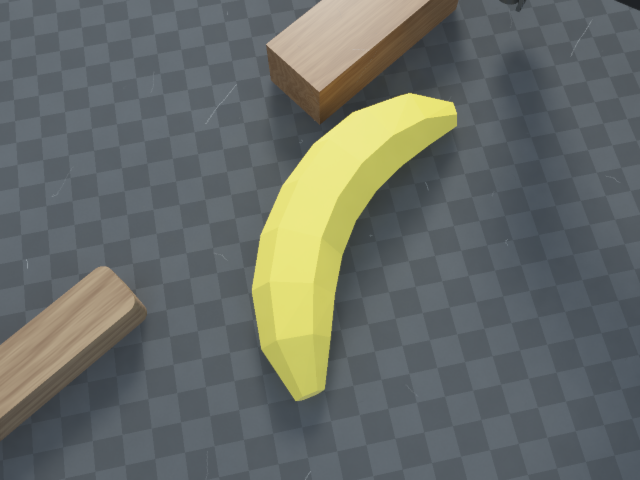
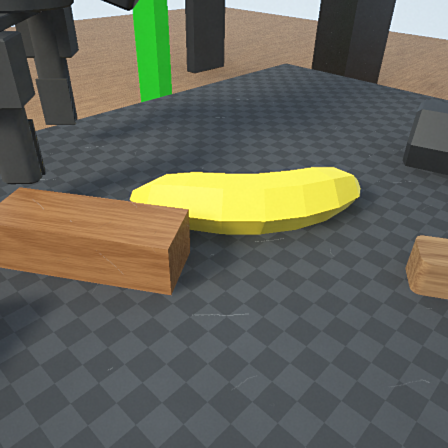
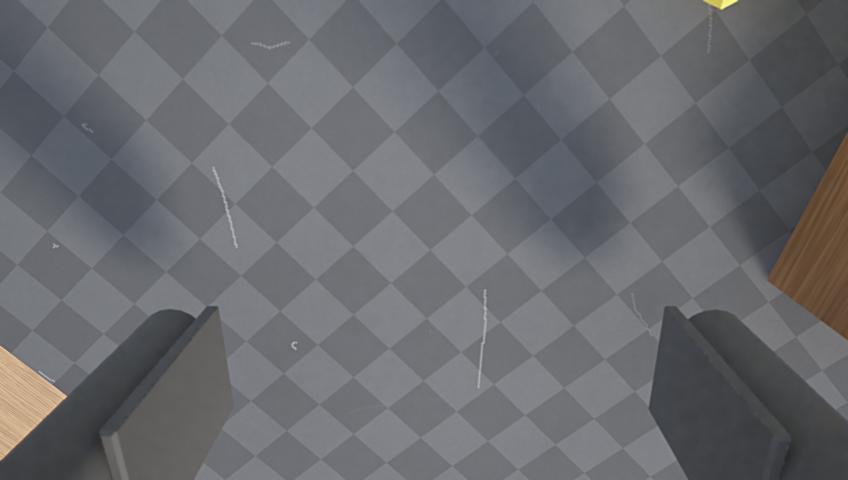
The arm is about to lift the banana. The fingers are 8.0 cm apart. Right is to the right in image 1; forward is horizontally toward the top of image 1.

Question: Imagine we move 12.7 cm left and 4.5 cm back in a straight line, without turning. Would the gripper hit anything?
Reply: Yes
